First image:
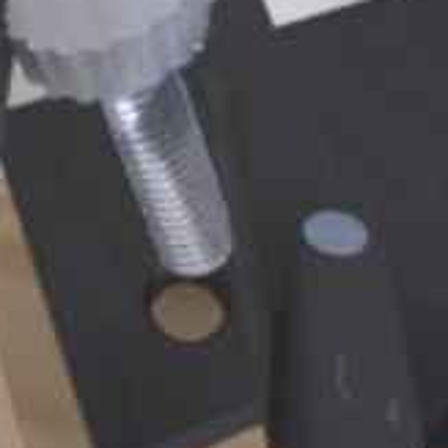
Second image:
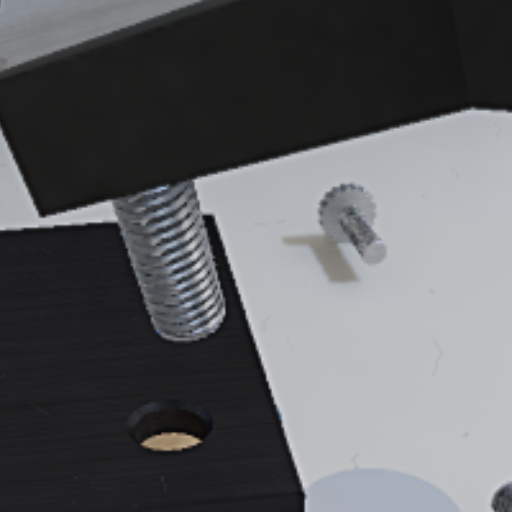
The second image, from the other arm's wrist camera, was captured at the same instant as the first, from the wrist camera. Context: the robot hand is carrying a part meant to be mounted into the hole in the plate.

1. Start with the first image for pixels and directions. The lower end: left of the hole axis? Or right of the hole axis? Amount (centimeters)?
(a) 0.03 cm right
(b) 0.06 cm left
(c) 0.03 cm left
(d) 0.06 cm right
d
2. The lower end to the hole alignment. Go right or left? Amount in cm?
Left, 0.06 cm
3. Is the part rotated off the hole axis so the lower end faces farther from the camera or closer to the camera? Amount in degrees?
Closer, 5.1°
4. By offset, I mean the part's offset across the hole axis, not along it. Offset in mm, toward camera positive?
3.4 mm
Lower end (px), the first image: [196, 243]
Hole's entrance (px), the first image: [188, 297]
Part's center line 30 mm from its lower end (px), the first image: [132, 64]
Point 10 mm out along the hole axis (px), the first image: [191, 253]
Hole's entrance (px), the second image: [169, 423]
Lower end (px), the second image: [189, 317]
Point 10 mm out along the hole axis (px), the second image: [166, 364]
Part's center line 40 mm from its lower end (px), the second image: [104, 30]
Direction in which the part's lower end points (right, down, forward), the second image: [0.23, 0.63, 0.74]
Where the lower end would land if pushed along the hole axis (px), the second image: [193, 425]
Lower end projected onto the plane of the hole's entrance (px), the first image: [191, 322]
